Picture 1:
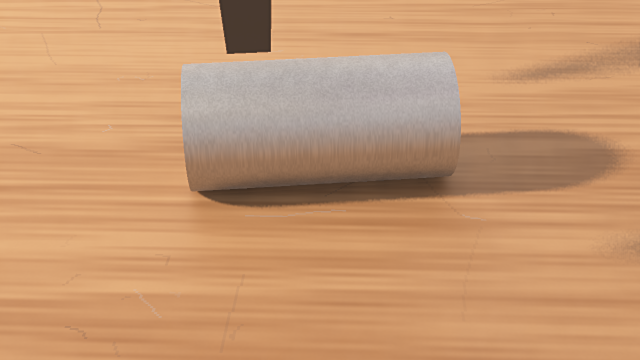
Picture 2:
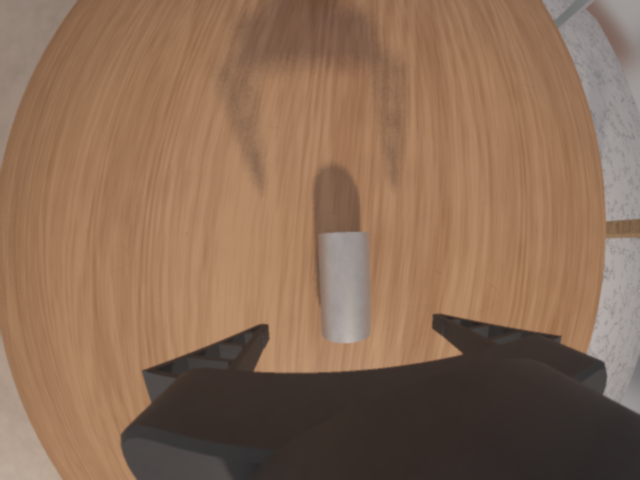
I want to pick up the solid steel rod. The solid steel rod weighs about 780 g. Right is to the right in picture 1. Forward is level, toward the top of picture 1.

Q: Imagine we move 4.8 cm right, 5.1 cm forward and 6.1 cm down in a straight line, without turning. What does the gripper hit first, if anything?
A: The solid steel rod
